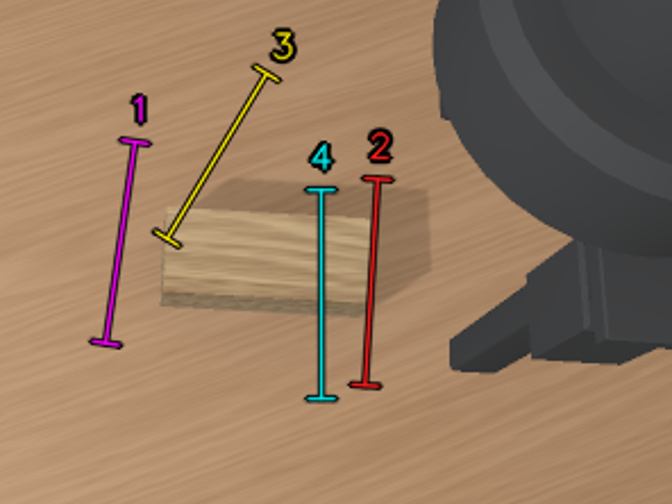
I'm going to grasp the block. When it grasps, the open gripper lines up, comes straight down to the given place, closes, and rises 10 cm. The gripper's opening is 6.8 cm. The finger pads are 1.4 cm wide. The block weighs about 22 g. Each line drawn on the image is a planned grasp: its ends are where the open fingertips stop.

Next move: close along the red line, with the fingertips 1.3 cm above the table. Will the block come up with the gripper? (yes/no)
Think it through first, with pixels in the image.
Open fingertips: (365, 385) and (377, 179)
Way in: clear.
The fingers overlap it by 0.7 cm from their tips.
Width at the pads: 2.7 cm
Once gripped, the pads press on it head-on.
Weight: about 22 g
Center of mass: (264, 262), 3.1 cm horizontally from the middle of where it's gripped
The pads can hold that.
Answer: yes
